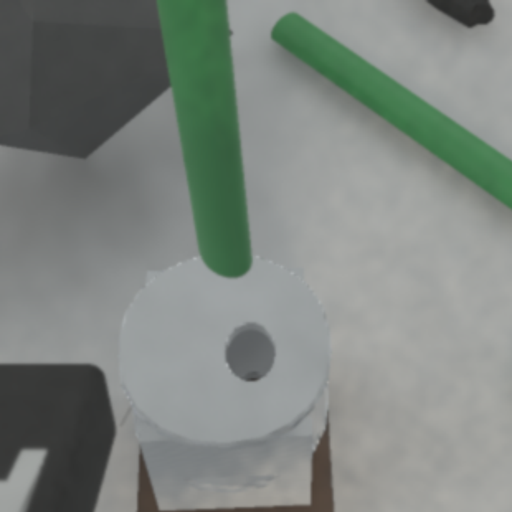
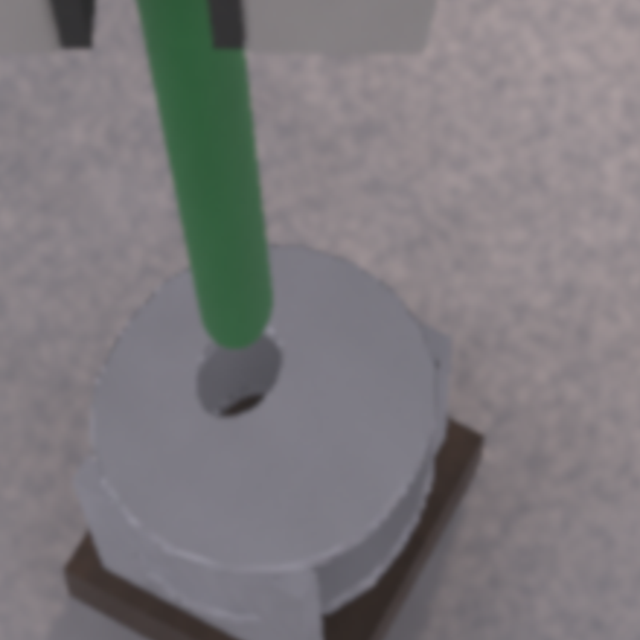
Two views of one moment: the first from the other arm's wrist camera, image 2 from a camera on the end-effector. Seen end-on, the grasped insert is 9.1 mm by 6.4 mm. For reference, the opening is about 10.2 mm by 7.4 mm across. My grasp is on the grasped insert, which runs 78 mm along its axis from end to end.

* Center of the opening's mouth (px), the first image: x=250, y=351
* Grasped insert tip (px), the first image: x=225, y=253
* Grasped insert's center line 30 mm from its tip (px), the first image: x=200, y=67
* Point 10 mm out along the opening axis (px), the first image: x=247, y=313
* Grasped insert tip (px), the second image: x=236, y=299
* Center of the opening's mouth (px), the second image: x=238, y=369
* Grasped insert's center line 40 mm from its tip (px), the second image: x=197, y=58
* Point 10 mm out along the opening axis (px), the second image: x=232, y=323
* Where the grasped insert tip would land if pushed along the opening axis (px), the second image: x=250, y=399
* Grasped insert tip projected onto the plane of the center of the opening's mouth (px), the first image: x=233, y=339
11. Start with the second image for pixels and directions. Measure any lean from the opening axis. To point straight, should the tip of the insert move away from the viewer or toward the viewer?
toward
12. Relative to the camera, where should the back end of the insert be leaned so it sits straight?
Away from the camera
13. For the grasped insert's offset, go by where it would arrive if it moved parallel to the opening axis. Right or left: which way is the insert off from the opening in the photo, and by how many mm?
Right, 0.6 mm
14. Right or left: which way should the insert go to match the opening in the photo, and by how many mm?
Left, 0.6 mm
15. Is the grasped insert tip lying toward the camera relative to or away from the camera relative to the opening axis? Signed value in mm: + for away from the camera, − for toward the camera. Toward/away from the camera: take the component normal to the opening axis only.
-3.2
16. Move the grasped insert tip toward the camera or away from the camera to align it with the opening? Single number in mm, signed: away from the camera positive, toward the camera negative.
+3.2
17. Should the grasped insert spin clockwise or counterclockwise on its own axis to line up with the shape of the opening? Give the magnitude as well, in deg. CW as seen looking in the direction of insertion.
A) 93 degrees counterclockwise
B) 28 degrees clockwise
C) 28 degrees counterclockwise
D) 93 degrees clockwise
B
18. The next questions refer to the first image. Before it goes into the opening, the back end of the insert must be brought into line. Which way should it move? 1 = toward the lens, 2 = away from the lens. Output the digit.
1
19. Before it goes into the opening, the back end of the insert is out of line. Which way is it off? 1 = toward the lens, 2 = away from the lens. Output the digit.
2
